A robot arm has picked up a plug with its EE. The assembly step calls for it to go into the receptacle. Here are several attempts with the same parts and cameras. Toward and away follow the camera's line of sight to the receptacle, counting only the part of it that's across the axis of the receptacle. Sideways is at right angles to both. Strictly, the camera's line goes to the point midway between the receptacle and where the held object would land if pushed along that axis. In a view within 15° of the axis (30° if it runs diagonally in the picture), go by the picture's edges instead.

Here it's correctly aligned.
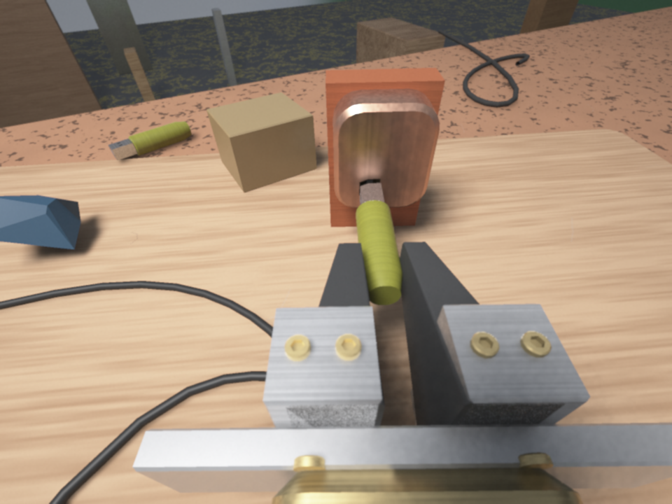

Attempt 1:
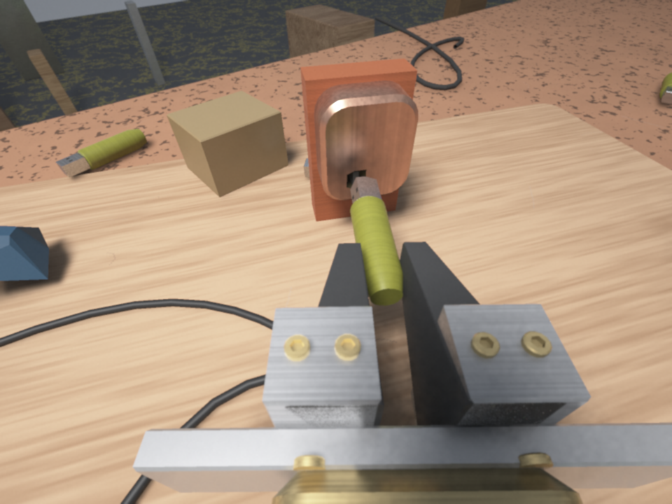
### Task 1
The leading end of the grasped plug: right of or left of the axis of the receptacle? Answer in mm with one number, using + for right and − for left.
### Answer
1.3
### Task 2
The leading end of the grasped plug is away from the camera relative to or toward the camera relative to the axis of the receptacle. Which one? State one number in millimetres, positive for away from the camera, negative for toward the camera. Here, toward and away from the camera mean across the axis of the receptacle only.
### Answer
-3.0
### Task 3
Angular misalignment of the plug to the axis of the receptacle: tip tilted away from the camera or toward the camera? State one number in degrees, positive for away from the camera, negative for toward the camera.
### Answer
-1
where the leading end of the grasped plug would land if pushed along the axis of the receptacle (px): (356, 172)
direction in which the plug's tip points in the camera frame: [-0.08, -0.78, 0.63]
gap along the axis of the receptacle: 8.4 mm

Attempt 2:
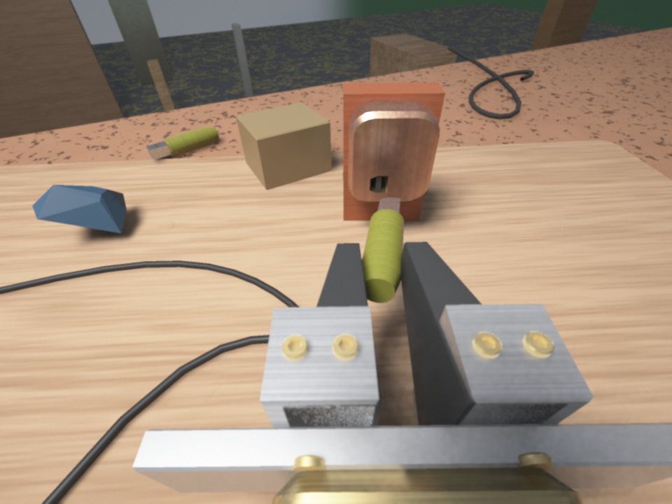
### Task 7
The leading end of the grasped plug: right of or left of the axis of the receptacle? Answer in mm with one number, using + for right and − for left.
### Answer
2.9
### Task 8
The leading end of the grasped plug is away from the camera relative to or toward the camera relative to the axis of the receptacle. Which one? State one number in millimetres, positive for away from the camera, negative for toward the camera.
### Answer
-2.8
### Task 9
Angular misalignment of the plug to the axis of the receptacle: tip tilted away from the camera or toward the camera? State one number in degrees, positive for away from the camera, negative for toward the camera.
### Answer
9
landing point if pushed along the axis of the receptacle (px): (384, 177)
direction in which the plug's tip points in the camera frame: [0.19, -0.59, 0.78]
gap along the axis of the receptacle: 20.8 mm

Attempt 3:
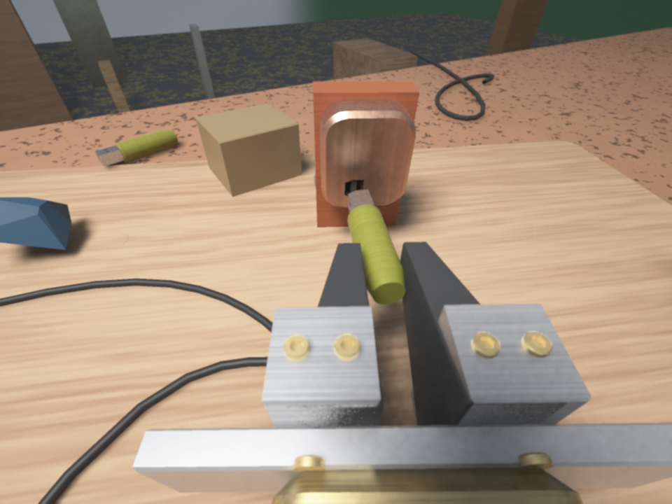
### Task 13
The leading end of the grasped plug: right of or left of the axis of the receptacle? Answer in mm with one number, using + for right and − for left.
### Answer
0.7
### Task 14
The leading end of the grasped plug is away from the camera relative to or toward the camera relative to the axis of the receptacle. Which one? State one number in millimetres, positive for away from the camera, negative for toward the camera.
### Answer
-2.9
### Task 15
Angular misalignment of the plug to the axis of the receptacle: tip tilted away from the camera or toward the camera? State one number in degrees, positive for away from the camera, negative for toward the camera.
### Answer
2
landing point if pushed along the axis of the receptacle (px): (354, 182)
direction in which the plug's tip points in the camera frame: [-0.12, -0.66, 0.74]
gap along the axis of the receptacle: 12.1 mm

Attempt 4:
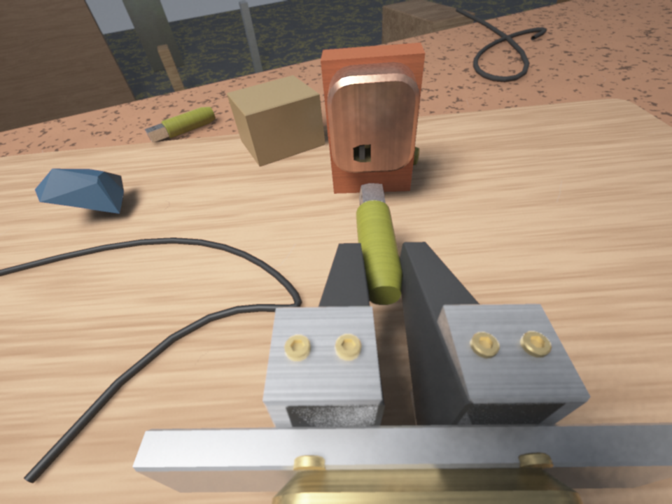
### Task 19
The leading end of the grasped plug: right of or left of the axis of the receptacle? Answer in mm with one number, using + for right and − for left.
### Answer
2.7
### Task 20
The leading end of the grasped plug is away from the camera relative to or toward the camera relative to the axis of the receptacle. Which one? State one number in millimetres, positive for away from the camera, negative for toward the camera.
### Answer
-0.1
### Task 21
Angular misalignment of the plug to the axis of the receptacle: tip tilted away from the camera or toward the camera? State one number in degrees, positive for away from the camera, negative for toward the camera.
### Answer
1
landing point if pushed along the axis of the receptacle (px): (368, 153)
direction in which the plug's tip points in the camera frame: [-0.01, -0.72, 0.69]
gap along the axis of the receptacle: 27.3 mm

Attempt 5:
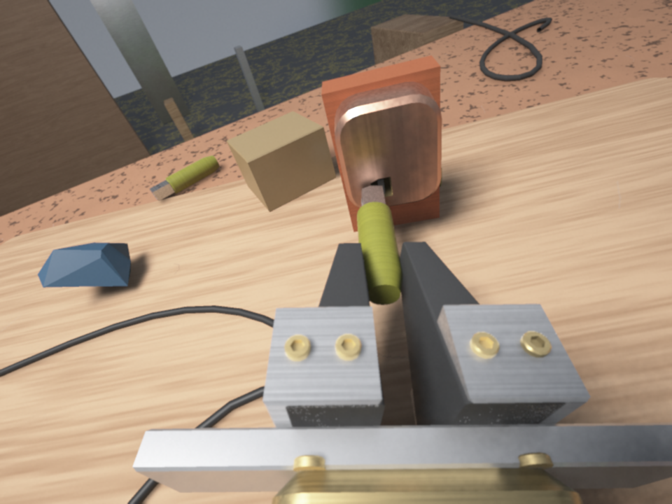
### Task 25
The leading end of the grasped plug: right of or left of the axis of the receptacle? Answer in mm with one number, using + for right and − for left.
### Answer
-4.0
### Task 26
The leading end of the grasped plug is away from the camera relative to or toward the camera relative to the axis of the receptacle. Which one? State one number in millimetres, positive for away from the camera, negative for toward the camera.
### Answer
0.7
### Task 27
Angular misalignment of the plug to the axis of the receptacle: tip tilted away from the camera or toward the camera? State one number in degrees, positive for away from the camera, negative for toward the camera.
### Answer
0
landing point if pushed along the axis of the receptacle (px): (370, 191)
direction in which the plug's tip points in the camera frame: [0.01, -0.70, 0.71]
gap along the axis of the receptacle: 2.0 mm

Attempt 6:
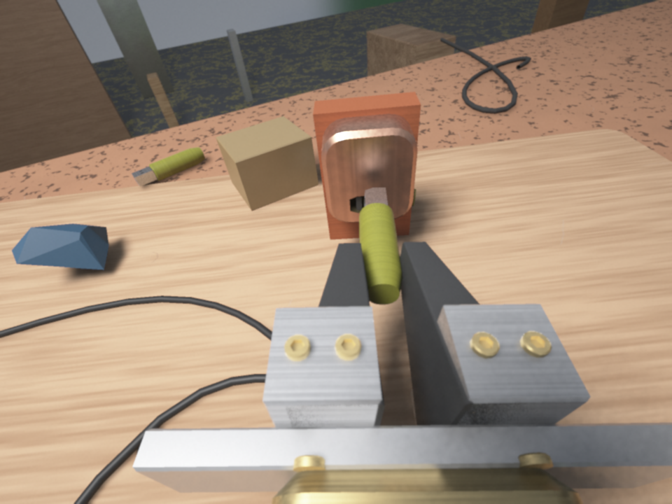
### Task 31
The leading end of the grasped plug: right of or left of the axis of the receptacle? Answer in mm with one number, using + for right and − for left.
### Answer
6.2
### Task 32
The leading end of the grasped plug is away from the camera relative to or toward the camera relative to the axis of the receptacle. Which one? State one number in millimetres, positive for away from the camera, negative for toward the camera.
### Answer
-8.1
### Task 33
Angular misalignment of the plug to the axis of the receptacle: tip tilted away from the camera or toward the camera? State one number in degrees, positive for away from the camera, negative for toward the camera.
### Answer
2
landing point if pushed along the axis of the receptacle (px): (373, 185)
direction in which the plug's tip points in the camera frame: [0.04, -0.68, 0.73]
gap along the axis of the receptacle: 7.4 mm
